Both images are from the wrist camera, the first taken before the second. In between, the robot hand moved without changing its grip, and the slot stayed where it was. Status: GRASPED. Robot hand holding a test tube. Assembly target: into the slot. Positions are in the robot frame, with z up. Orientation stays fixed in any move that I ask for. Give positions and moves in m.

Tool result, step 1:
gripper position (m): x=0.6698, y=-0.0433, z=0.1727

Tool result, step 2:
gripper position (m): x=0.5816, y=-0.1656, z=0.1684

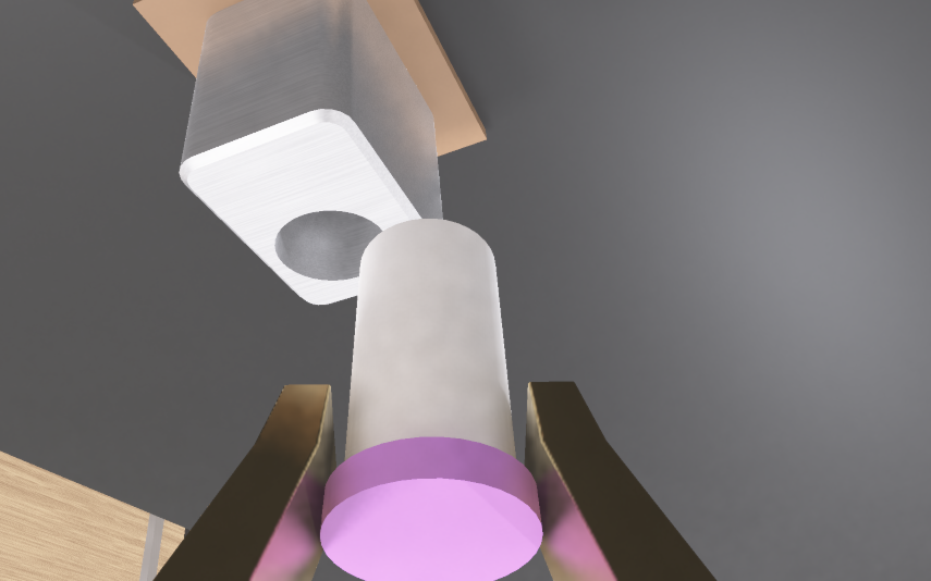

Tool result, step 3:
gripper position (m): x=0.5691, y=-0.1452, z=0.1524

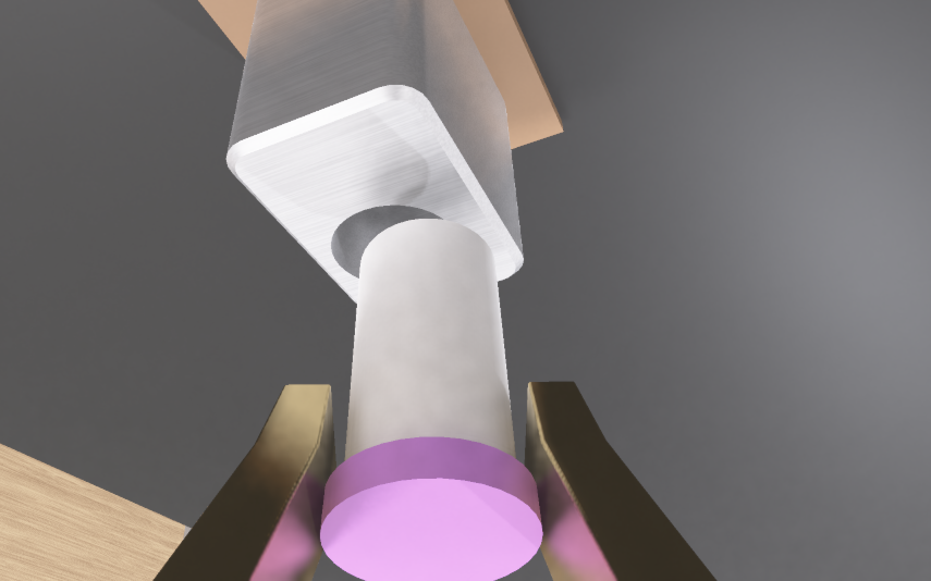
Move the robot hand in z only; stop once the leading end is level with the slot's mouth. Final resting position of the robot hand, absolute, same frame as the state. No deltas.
x=0.5691, y=-0.1452, z=0.1421
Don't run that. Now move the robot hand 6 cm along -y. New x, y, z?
x=0.5691, y=-0.2052, z=0.1524
